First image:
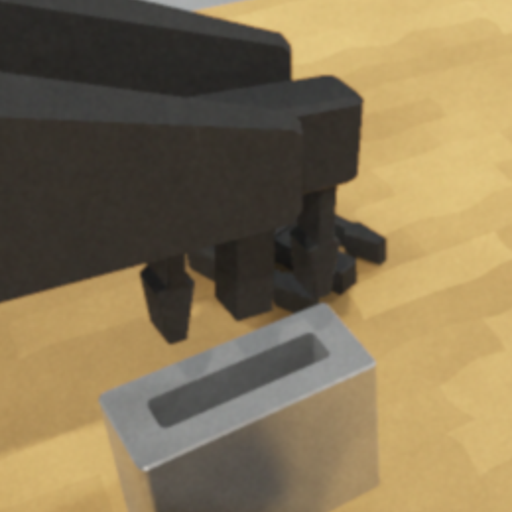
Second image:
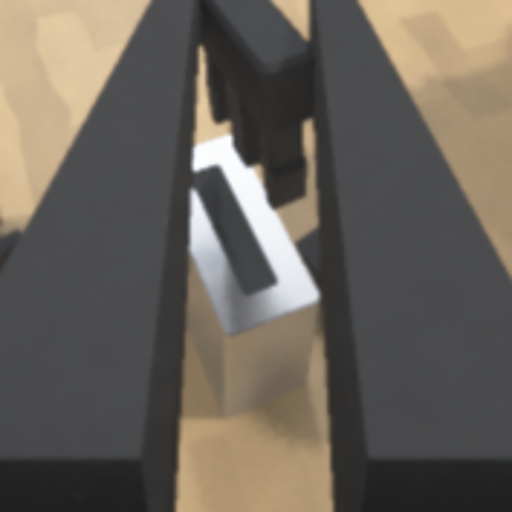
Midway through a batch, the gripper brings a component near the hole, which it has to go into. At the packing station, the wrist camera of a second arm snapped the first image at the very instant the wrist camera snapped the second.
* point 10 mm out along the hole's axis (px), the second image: (232, 196)
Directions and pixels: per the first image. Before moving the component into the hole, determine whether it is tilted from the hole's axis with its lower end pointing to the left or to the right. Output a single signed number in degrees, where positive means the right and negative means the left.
-7
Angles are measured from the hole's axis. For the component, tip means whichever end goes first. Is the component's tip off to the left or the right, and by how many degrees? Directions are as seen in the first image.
The left, 7°
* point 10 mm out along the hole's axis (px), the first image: (235, 336)
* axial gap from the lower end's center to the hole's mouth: 20.4 mm
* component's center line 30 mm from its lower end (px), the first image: (246, 139)
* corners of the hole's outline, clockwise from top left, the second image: (186, 172), (219, 161), (280, 283), (244, 297)
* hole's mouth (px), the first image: (241, 377)
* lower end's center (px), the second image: (256, 154)
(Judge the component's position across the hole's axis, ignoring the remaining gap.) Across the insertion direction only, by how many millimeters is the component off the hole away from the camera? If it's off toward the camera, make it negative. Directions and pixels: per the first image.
-4.5 mm
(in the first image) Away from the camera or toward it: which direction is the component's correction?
Away from the camera.
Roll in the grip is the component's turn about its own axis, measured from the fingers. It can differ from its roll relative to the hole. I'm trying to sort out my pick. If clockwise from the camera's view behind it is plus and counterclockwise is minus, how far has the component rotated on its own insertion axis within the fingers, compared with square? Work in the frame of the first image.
-26°
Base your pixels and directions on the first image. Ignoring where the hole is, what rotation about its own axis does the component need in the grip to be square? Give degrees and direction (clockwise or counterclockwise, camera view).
26° clockwise
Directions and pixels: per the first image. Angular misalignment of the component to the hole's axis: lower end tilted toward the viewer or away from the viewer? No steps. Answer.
toward
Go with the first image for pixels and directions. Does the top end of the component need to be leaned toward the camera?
Yes
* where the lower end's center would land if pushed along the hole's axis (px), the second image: (252, 216)
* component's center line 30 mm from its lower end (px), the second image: (246, 31)
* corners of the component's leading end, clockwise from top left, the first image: (148, 319), (309, 272), (331, 294), (169, 345)
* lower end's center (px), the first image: (243, 306)
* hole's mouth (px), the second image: (231, 225)
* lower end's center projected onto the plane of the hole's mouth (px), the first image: (255, 394)
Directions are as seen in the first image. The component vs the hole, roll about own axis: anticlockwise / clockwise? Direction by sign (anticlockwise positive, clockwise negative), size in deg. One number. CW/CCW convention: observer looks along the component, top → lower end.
2
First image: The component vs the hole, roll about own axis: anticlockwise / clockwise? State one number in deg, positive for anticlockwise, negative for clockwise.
2
